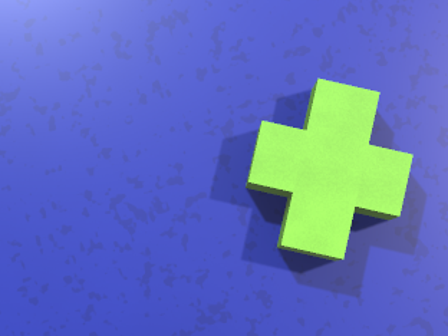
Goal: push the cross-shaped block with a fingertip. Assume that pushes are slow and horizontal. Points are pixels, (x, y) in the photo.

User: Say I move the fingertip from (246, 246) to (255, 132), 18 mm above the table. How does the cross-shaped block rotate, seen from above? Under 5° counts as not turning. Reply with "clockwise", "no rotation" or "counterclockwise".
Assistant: clockwise
